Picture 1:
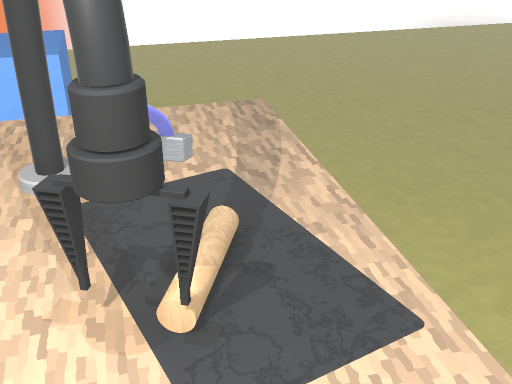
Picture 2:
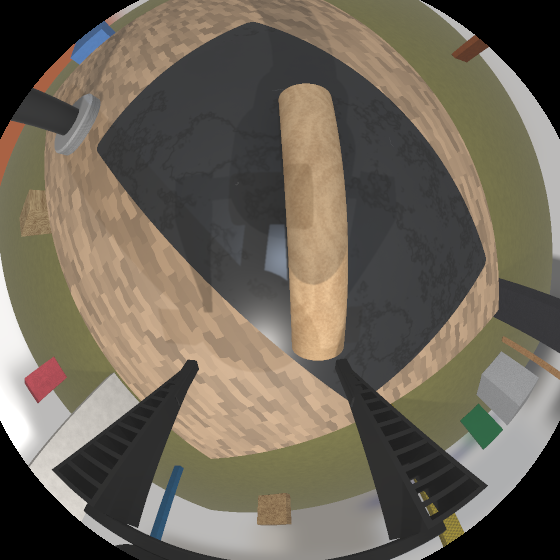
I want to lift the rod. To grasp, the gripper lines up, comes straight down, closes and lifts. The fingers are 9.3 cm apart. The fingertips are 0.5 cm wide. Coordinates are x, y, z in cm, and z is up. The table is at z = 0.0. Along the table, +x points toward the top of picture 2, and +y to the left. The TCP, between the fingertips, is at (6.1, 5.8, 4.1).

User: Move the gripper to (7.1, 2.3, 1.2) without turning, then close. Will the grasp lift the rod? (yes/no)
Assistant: yes

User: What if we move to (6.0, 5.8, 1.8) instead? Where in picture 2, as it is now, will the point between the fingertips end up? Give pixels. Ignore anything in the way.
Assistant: (266, 350)

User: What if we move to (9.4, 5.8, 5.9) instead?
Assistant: (260, 338)
